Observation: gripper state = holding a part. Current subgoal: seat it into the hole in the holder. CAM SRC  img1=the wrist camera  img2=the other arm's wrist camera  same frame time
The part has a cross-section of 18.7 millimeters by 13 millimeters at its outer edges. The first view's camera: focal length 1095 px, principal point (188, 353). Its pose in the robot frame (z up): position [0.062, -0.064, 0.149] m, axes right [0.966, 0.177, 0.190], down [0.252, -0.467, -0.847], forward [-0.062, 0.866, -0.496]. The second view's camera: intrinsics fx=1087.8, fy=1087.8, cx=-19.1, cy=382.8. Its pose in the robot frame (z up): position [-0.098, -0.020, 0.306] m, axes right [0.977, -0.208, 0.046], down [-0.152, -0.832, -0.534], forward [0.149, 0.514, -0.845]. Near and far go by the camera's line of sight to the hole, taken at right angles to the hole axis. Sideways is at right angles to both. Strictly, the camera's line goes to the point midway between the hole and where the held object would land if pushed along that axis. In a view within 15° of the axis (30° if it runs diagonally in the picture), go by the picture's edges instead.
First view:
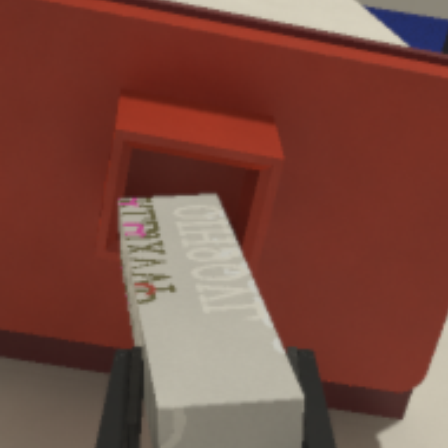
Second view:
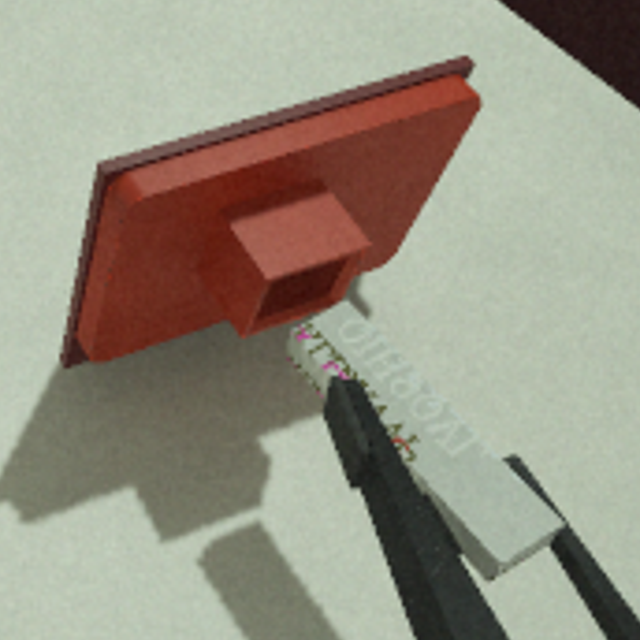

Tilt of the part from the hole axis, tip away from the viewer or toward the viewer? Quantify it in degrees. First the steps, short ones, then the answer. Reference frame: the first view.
If it were straight, the part would be seen about 24° from end-on
It's seen about 22° from end-on
Its back end leans 24 - 22 = 2° toward the viewer, so its tip points away from the viewer
=> Away, 2 degrees

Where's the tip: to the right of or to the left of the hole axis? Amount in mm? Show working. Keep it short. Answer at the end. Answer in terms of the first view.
Tip at (168, 228), hole at (187, 209)
Gap along the axis ≈ 11.7 mm
Pushed straight in, it lands at (168, 204)
Its miss has a component of 18.7 px to the left
Scale that way ≈ 4.97 px/mm
Offset = 18.7 / 4.97 = 3.8 mm
=> Left, 3.8 mm

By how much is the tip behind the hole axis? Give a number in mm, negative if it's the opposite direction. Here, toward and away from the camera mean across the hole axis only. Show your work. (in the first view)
The first view: tip at (168, 228), hole at (187, 209)
The second view: tip at (315, 328), hole at (304, 293)
Let g be the gap along the axis, d the offset away from the first view's camera, and s the offset to the right in the first view
s ≈ -3.8 mm
In the first view it looks 3.5 mm out along the axis: 0.39 g + 0.92 d + 0.02 s = 3.5
In the second view it looks 9.7 mm out along the axis: 0.91 g + 0.37 d + 0.16 s = 9.7
Solving: g = 11.8 mm, d = -1.1 mm
=> -1.1

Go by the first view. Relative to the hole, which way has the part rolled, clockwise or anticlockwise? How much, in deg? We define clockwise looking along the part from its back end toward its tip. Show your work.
Across its tip, its midline runs from (119, 231) to (216, 226)
Matched to the hole, that would run from (120, 222) to (215, 235)
So it's rolled about 11° anticlockwise
=> Anticlockwise, 11 degrees

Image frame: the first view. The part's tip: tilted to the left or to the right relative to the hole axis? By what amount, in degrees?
Left, 6 degrees

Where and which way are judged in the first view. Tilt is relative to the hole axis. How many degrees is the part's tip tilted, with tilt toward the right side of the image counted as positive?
-6°
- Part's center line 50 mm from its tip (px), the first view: (202, 345)
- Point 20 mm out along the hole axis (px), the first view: (188, 252)
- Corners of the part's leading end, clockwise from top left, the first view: (118, 198), (216, 193), (216, 257), (120, 262)
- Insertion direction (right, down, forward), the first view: [-0.01, -0.51, 0.86]
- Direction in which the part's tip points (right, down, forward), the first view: [-0.12, -0.46, 0.88]
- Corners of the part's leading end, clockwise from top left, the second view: (289, 331), (346, 298), (340, 324), (286, 356)
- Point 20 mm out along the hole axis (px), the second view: (343, 347)
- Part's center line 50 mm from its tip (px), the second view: (441, 463)
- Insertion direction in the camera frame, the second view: [-0.39, -0.79, 0.48]
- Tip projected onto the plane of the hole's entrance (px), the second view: (293, 296)
